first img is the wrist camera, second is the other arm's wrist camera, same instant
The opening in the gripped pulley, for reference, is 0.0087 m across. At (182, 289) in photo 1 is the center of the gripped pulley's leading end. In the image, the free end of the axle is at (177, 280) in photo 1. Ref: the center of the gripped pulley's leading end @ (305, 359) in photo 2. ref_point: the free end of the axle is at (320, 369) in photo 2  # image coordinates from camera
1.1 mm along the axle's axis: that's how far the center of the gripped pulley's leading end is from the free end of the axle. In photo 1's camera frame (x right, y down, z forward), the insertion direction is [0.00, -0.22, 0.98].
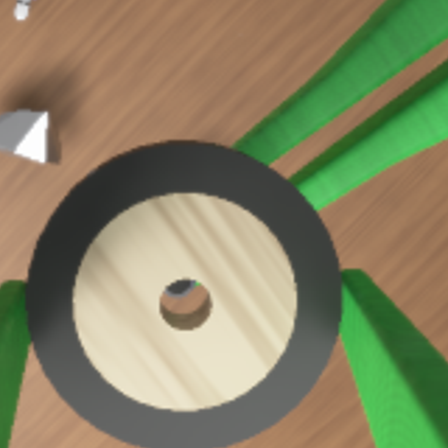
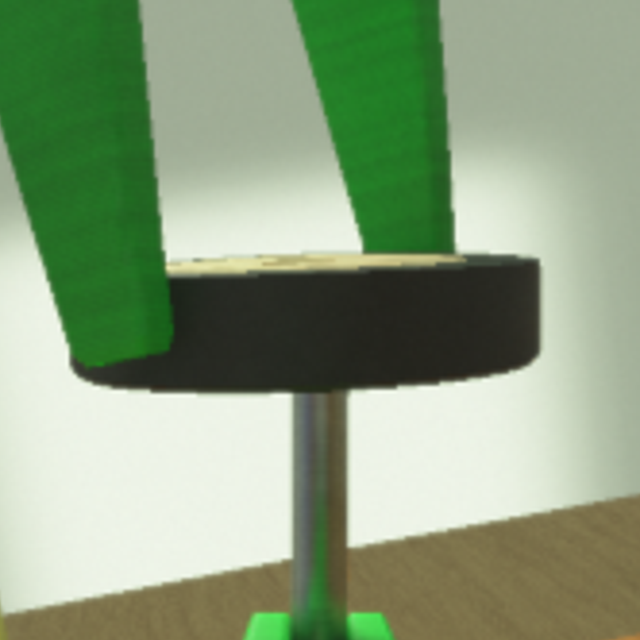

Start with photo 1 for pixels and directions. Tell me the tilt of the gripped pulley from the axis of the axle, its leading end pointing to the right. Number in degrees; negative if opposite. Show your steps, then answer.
Leading end at (182, 289)
10 mm back along its center line: (185, 303)
If it were straight, that would be at (183, 302)
The difference has a component of 1.8 px to the right
At about 6.12 px/mm, that's 1.8 / 6.12 = 0.3 mm
Its back end leans asin(0.3 / 10) = 2° that way, so its leading end points to the left
Answer: -2
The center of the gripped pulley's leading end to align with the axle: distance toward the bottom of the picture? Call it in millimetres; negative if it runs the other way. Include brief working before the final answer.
Leading end at (182, 289), axle at (177, 280)
Gap along the axis ≈ 1.1 mm
Pushed straight on, it lands at (182, 288)
Its miss has a component of 7.9 px toward the bottom of the picture
Scale that way ≈ 5.59 px/mm
Offset = 7.9 / 5.59 = 1.4 mm
Answer: -1.4
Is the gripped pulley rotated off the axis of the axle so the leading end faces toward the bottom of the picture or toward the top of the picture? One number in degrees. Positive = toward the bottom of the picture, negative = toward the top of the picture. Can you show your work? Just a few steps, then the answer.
Leading end at (182, 289)
10 mm back along its center line: (185, 303)
If it were straight, that would be at (183, 302)
The difference has a component of 1.4 px toward the bottom of the picture
At about 5.98 px/mm, that's 1.4 / 5.98 = 0.2 mm
Its back end leans asin(0.2 / 10) = 1° that way, so its leading end points toward the top of the picture
Answer: -1
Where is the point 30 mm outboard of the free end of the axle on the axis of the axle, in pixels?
(180, 321)
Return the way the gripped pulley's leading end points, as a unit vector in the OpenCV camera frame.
[-0.03, -0.24, 0.97]
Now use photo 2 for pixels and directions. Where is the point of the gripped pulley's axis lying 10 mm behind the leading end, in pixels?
(302, 271)
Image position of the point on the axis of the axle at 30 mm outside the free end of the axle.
(321, 102)
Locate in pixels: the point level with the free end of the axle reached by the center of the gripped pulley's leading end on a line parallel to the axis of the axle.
(305, 369)
